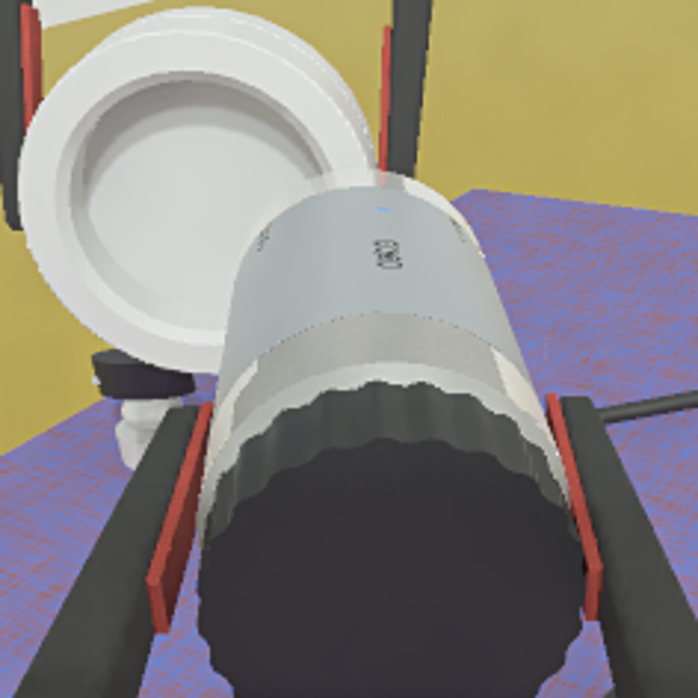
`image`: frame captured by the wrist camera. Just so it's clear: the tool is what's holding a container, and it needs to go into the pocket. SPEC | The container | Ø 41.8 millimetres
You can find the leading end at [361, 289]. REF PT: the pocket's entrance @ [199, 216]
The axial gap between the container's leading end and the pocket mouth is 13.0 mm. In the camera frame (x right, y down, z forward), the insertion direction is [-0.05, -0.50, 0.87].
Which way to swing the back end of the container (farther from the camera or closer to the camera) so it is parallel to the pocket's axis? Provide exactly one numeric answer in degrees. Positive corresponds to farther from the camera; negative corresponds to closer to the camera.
1.2
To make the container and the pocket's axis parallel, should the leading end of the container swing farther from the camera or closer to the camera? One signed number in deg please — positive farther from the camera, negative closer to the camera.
-1.2
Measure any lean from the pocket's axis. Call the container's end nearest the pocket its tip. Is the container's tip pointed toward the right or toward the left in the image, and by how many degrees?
Toward the left, 2.8°
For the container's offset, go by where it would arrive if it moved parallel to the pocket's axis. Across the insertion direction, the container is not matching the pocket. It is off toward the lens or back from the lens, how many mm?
Back from the lens, 1.0 mm.
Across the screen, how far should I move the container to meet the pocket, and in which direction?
29.1 mm to the left
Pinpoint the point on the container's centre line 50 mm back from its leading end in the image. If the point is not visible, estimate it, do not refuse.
[376, 432]
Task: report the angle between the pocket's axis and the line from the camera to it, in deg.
20.5°
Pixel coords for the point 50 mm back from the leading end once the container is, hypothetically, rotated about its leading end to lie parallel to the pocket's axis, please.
[356, 435]
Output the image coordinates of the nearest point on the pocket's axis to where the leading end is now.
[188, 242]
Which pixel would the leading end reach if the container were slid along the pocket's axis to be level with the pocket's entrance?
[362, 261]
